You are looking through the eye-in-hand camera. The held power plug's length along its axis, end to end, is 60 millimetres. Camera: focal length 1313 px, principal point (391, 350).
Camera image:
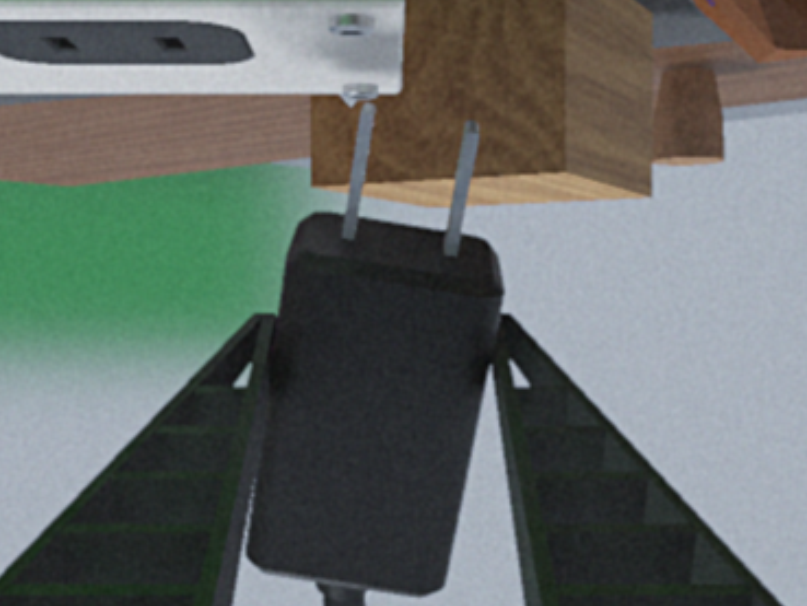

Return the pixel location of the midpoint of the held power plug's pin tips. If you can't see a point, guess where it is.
(420, 116)
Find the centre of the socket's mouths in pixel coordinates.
(116, 44)
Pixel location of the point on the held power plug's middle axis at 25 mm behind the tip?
(387, 310)
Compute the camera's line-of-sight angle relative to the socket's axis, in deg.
78.3
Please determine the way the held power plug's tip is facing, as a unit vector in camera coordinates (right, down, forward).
[0.16, -0.92, -0.35]
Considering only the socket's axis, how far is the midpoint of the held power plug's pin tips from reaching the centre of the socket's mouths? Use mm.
7.1 mm
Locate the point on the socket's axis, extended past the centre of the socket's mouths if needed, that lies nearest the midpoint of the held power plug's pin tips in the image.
(116, 106)
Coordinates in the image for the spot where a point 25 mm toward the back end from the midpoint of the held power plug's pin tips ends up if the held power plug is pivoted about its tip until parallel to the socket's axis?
(420, 324)
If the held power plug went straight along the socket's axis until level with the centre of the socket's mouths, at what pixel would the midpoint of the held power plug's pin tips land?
(420, 56)
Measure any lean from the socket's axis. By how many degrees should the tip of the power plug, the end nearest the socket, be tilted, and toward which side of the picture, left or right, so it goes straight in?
7.4° to the left
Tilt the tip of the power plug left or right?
Left
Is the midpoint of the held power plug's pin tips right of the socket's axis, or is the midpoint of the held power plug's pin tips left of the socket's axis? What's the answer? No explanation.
right
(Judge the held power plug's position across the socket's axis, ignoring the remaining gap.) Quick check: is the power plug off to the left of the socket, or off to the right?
It's off to the right.
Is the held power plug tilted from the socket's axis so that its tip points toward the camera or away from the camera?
toward
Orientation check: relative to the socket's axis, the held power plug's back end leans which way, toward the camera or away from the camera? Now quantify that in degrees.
20.1° away
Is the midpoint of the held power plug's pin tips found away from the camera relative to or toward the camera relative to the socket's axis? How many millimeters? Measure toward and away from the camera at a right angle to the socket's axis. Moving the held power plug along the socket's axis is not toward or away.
3.5 mm away
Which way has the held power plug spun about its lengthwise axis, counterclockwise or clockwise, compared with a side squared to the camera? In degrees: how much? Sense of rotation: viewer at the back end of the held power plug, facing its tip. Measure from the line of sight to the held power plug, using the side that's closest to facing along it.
1.4° clockwise
